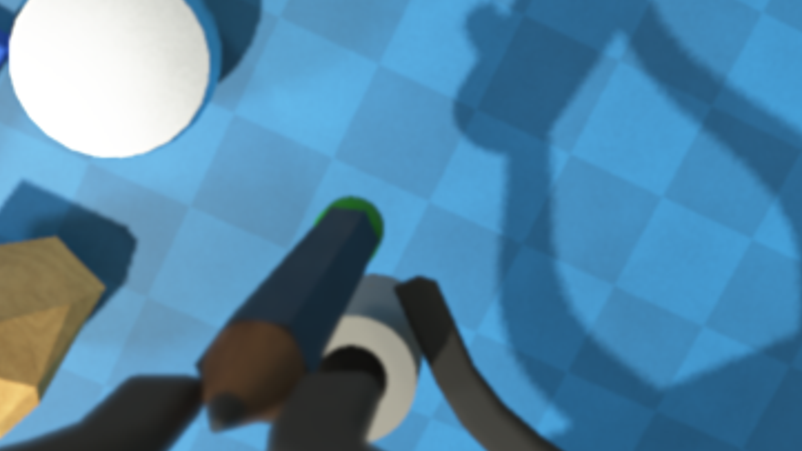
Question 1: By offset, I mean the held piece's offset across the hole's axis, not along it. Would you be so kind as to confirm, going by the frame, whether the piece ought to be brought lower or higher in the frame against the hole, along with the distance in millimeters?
Lower, 24.3 mm
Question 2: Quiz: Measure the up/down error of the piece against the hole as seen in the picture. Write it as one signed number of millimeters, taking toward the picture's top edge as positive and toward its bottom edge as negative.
+24.3 mm
